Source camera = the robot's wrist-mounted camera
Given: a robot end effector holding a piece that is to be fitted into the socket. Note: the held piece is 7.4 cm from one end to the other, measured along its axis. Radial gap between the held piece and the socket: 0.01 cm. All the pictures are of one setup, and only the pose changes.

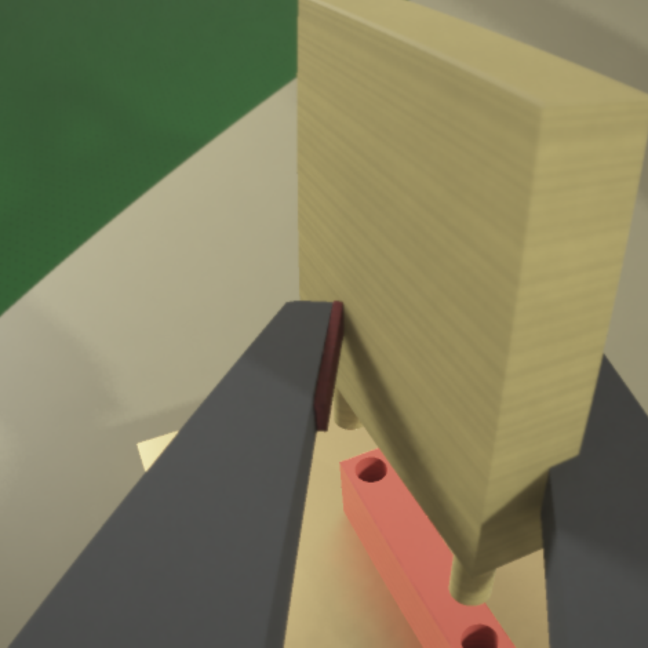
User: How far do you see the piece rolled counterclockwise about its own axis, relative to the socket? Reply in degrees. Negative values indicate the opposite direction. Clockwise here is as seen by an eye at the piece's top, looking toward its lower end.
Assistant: 0

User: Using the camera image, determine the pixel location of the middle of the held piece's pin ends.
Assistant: (403, 498)

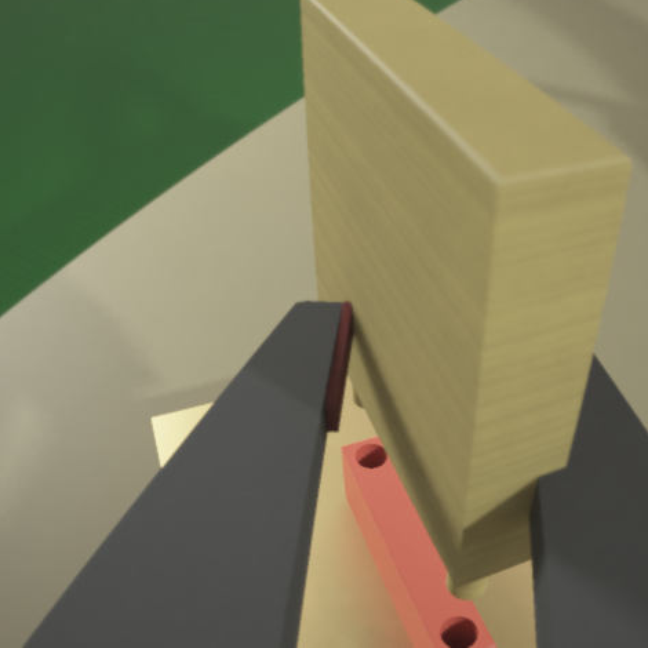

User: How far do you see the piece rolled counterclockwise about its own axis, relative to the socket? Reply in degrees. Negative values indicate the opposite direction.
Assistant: 0

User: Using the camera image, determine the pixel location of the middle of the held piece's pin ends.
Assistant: (412, 484)

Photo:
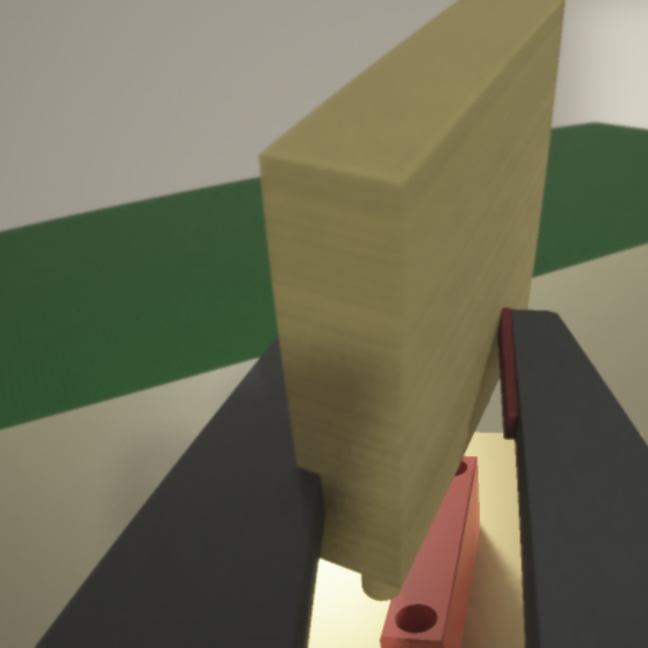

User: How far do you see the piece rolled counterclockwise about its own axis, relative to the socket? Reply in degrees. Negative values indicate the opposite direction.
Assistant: -13

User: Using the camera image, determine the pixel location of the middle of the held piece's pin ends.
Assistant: (432, 484)
